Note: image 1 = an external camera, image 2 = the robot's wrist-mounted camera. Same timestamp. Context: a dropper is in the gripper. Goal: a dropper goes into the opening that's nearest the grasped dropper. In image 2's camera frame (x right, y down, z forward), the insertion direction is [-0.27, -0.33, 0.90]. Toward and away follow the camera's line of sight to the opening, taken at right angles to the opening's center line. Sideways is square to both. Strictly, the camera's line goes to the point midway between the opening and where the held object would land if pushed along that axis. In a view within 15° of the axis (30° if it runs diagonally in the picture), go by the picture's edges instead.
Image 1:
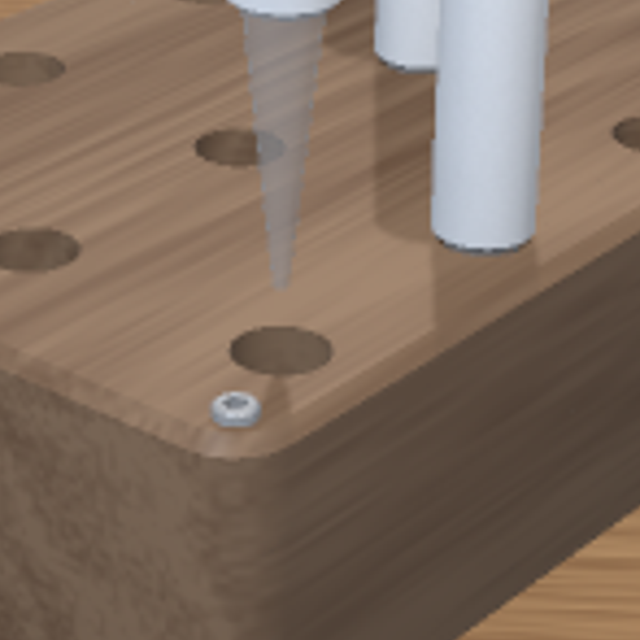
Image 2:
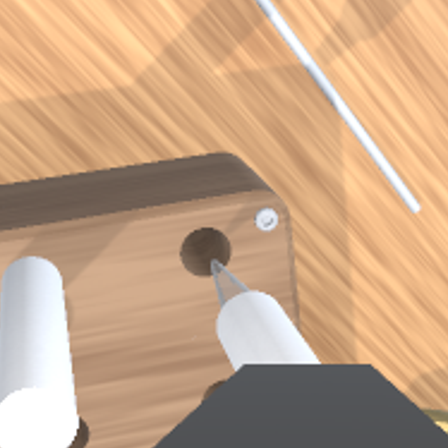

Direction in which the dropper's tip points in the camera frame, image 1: [-0.02, 0.87, 0.49]
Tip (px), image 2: (214, 263)
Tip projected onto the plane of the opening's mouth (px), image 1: (280, 351)
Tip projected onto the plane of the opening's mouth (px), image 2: (207, 251)
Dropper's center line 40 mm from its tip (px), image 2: (265, 349)
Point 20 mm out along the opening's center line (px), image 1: (283, 162)
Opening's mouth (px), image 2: (205, 252)
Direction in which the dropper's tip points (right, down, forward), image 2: [-0.27, -0.33, 0.90]
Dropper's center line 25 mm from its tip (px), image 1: (283, 42)
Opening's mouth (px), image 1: (281, 350)
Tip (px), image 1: (280, 285)
